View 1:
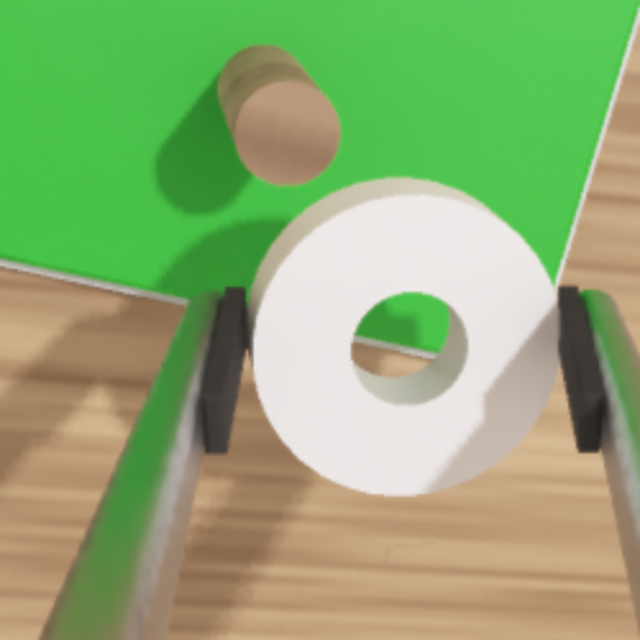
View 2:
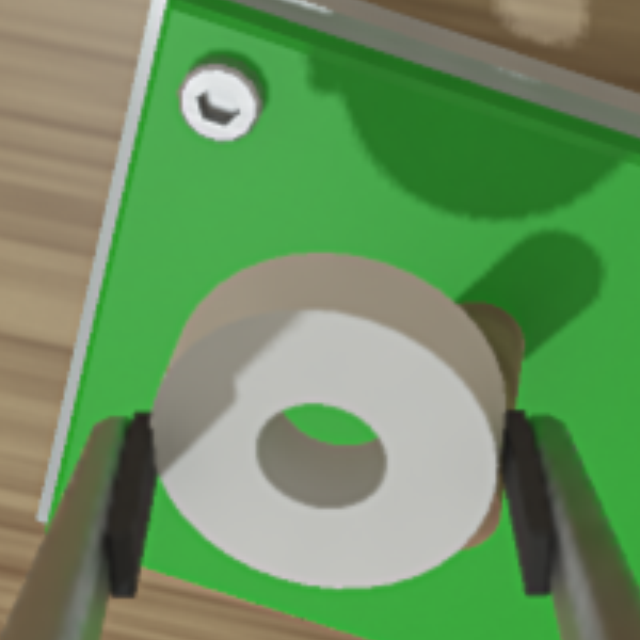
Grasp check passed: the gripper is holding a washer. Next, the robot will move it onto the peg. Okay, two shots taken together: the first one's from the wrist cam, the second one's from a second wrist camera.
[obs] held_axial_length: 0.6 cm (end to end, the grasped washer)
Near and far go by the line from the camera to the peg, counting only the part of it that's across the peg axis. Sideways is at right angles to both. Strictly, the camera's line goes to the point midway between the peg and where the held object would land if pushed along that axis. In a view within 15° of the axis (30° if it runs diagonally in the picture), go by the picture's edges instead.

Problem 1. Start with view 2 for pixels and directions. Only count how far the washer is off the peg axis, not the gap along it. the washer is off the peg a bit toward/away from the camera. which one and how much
toward, 11.1 mm
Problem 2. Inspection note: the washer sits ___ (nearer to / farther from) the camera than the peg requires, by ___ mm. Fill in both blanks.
Nearer to, 11.1 mm
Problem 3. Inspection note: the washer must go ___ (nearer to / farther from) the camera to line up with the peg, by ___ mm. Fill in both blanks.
Farther from, 11.1 mm
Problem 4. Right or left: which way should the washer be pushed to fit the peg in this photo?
It should be pushed to the right.
